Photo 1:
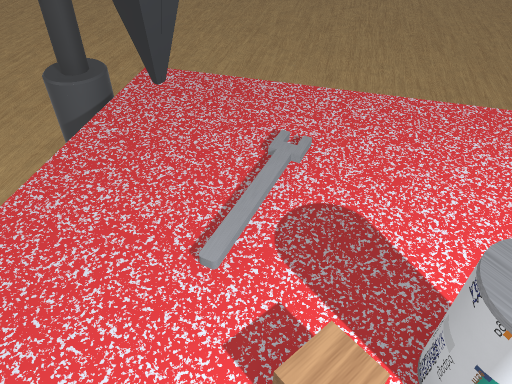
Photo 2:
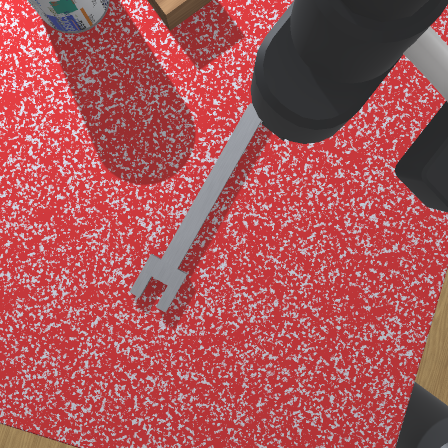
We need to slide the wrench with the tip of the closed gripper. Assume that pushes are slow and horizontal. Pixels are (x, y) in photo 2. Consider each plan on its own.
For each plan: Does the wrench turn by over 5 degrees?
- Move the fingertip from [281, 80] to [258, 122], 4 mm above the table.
No
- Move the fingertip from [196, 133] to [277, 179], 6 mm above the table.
Yes
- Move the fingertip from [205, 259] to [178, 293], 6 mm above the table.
No
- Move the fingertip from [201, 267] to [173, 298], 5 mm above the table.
No
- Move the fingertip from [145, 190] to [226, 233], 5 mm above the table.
Yes
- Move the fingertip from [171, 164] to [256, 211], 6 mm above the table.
Yes
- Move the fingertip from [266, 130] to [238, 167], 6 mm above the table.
No
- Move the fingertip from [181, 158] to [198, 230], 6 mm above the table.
No
